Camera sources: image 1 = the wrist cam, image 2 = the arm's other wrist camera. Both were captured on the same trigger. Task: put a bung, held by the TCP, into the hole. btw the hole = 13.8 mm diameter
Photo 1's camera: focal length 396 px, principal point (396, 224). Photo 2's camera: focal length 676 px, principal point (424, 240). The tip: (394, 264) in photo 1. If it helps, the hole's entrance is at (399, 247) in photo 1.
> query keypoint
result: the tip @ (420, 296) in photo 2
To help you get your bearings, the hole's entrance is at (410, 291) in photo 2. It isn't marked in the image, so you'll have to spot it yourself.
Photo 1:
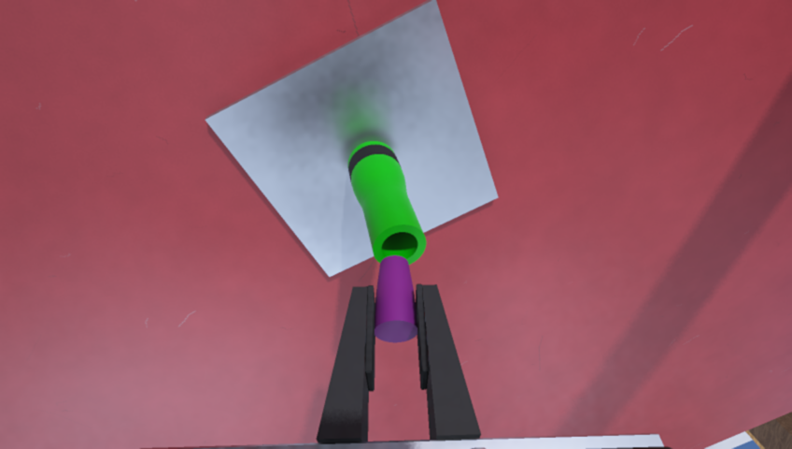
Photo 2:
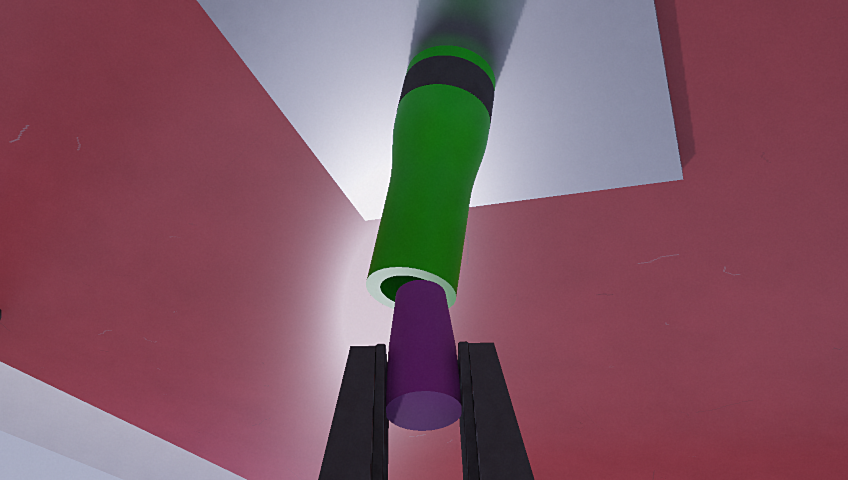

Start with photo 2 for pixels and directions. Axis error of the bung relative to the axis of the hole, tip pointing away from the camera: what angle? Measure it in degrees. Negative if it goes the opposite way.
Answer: 11

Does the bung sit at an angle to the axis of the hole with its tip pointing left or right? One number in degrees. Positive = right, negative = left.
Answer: -9

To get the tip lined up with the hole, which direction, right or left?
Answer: Left

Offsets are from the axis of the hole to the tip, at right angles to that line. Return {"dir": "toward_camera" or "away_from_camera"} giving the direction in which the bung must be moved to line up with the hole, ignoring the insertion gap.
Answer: {"dir": "away_from_camera"}
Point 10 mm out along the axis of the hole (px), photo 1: (405, 264)
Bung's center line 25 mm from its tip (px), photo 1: (395, 325)
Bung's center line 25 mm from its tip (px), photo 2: (423, 400)
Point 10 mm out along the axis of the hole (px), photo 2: (403, 332)
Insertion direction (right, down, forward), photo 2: [0.15, -0.82, 0.55]
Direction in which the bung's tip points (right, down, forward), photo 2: [-0.02, -0.72, 0.69]
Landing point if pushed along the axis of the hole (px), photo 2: (423, 281)
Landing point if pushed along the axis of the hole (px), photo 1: (392, 258)
